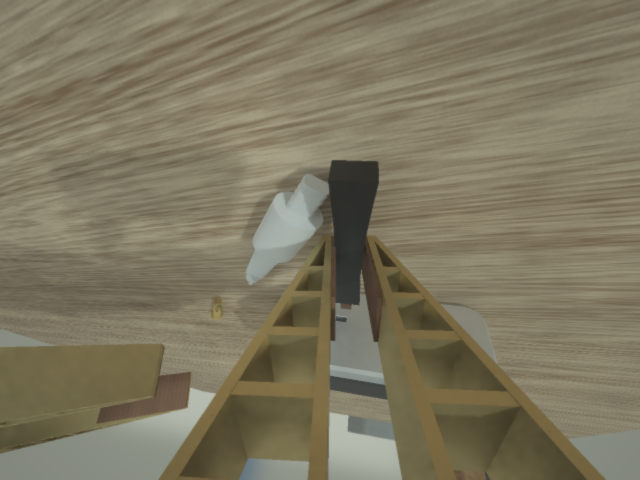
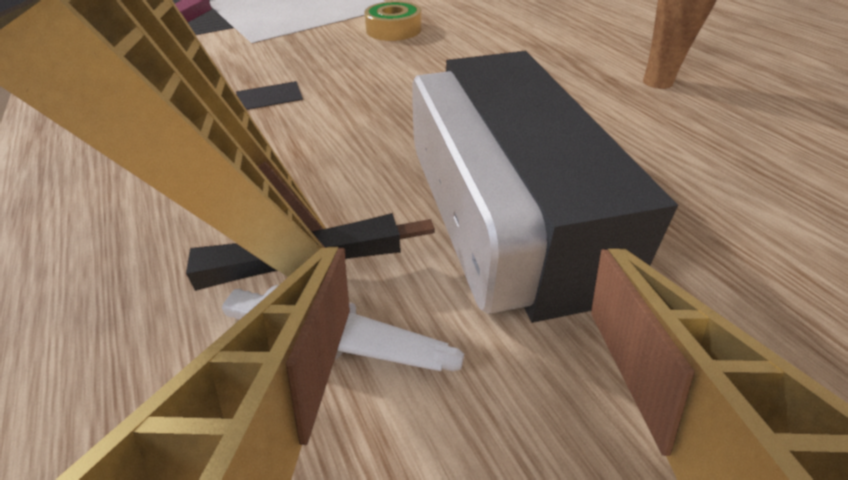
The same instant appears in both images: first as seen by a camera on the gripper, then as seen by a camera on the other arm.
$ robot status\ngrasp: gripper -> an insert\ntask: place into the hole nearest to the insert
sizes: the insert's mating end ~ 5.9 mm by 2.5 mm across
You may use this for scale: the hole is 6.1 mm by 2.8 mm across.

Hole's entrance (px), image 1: (341, 318)
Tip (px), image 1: (345, 306)
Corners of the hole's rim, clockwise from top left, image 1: (336, 315), (346, 317), (346, 322), (335, 320)
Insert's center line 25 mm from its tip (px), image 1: (347, 284)
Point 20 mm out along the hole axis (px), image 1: (342, 303)
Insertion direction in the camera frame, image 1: [0.04, 0.65, 0.76]
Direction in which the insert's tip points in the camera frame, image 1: [0.05, 0.65, 0.76]
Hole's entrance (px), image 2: (456, 218)
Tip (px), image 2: (432, 226)
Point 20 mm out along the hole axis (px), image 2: (404, 227)
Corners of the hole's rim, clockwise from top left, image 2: (454, 210), (458, 221), (458, 226), (453, 216)
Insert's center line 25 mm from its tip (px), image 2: (368, 237)
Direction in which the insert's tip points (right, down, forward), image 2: [0.97, -0.18, 0.15]
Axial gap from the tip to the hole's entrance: 9 mm
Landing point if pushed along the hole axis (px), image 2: (454, 222)
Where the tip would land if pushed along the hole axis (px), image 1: (345, 313)
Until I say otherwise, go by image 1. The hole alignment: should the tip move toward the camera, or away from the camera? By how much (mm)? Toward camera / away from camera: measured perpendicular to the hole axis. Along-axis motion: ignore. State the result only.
4 mm toward
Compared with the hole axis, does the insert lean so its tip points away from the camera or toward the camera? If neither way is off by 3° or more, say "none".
none
